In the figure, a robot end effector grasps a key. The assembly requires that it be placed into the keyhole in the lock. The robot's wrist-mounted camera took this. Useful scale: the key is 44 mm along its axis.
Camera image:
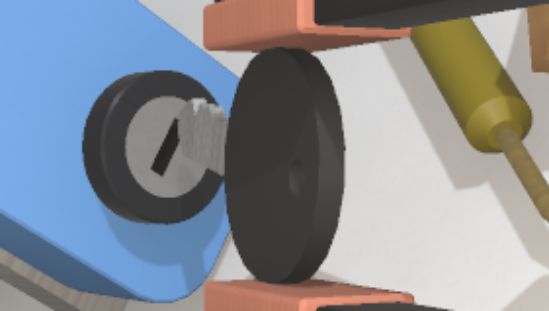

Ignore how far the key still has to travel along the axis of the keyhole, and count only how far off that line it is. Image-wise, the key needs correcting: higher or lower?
Lower
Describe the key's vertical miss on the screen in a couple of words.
Too far up
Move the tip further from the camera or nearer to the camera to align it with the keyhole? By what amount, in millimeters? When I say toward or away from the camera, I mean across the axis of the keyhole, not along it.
further, 0.8 mm
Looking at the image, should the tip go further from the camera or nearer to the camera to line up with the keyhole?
further
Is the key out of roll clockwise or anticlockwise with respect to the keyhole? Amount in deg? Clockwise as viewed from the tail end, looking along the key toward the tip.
anticlockwise, 30°
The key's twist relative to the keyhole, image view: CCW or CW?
CCW
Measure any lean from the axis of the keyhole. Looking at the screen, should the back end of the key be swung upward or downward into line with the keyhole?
upward
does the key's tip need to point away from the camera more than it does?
no
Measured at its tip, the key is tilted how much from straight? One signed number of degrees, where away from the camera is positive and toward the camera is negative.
+15°
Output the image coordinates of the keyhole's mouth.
(168, 147)
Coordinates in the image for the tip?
(184, 123)
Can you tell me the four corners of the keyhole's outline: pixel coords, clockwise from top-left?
(174, 117), (187, 125), (162, 177), (149, 168)
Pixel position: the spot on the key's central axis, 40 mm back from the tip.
(315, 180)
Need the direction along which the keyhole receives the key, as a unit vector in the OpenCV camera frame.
[-0.57, 0.03, 0.82]
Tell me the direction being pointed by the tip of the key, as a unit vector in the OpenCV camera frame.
[-0.34, -0.14, 0.93]
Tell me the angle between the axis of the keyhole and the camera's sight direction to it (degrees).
33°
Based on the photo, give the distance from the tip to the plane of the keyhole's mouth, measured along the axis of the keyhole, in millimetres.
5.2 mm
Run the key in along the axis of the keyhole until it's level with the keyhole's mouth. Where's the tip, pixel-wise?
(163, 124)
